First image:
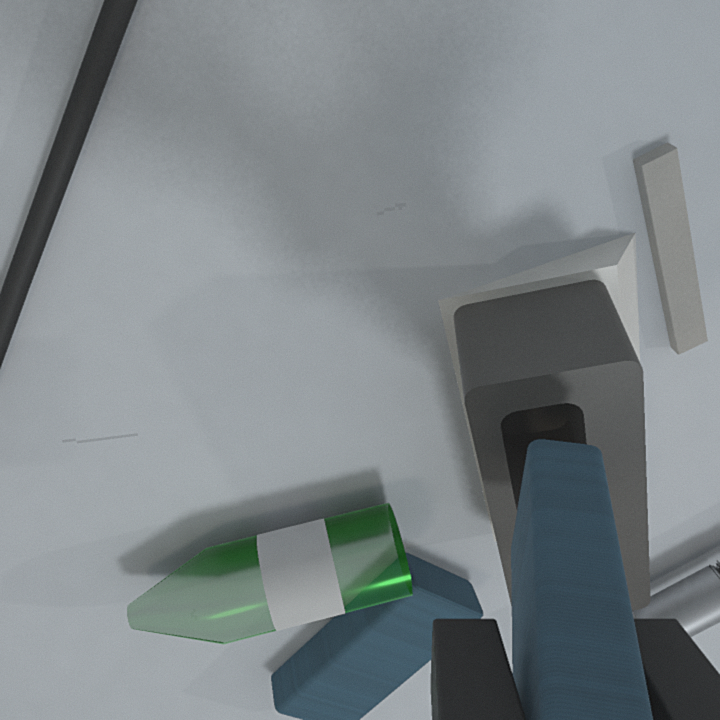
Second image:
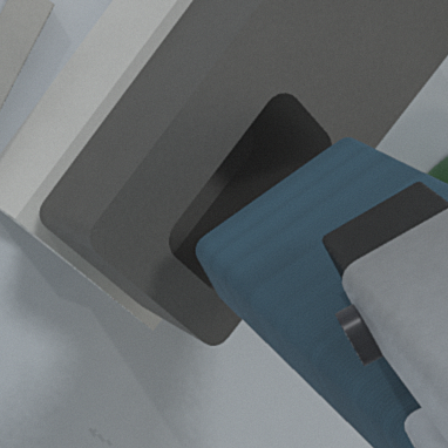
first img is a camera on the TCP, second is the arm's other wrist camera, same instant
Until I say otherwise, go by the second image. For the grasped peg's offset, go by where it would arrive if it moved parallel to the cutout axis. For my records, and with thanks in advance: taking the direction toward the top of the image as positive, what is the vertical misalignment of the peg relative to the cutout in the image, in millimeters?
-2.7 mm

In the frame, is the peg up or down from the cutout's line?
It's down from the line in the frame.

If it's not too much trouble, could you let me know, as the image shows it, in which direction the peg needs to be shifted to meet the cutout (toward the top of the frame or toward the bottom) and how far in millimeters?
Toward the top of the frame, 2.7 mm

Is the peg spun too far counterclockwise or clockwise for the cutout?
Clockwise

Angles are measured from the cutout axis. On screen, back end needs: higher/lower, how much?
Higher, 12°
